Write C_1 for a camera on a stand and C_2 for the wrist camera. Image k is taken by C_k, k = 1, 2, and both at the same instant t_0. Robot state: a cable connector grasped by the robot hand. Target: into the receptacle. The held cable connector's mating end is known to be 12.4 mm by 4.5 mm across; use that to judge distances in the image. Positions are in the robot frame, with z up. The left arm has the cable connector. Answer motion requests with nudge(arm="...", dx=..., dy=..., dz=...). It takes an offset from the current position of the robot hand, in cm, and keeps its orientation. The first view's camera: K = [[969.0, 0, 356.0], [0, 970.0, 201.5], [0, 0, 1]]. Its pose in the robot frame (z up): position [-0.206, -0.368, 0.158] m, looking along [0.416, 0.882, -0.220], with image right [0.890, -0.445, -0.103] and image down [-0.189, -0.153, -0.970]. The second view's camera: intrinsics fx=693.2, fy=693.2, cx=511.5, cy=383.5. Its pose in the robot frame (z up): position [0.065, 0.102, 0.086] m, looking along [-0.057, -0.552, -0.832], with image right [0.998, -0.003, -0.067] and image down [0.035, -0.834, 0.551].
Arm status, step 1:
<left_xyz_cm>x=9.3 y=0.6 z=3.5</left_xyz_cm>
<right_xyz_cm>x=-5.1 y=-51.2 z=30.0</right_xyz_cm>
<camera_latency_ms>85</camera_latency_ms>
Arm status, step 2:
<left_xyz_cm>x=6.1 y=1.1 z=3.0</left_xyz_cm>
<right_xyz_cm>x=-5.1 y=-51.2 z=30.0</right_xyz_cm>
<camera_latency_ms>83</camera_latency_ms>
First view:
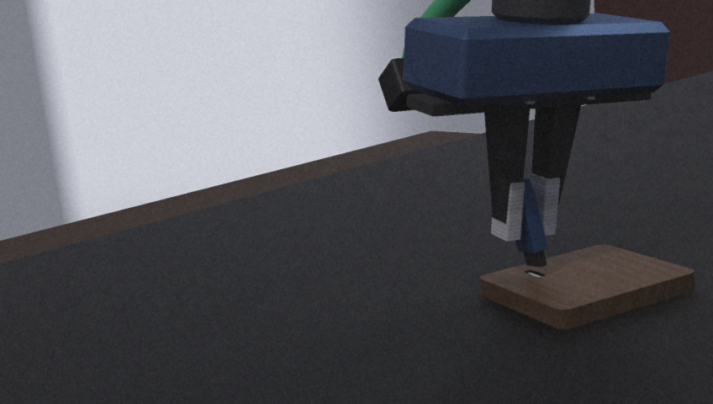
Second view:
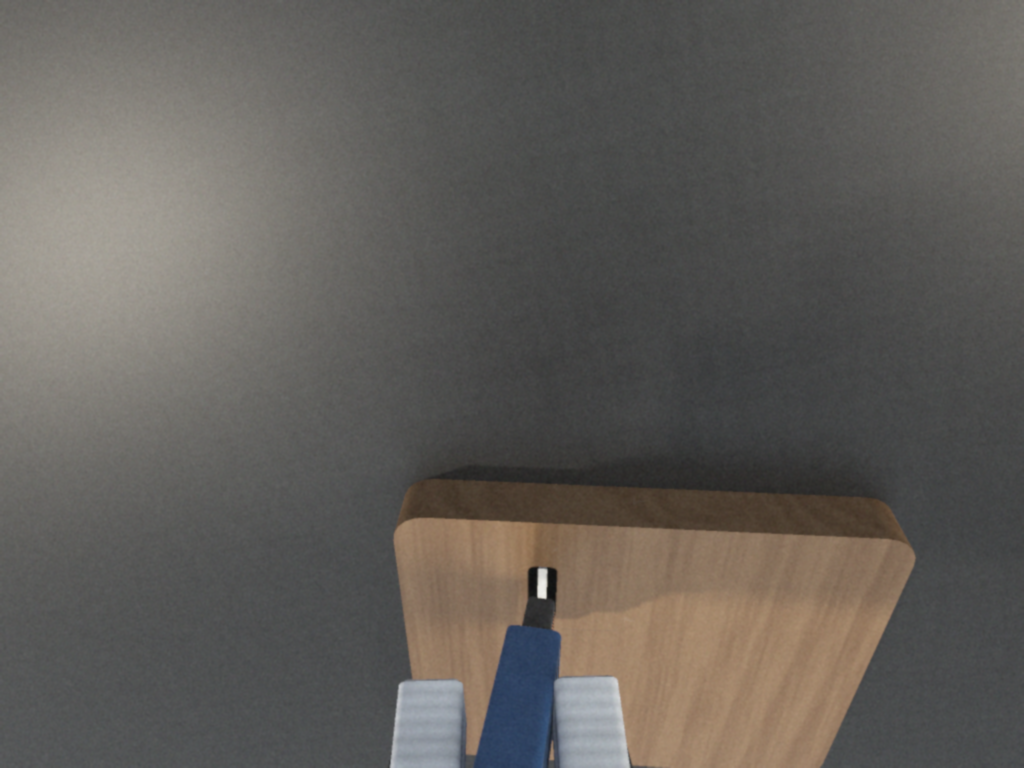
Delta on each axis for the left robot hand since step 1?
x=-3.2 y=0.5 z=-0.5
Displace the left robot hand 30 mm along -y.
nudge(arm="left", dx=0.0, dy=-3.0, dz=0.0)
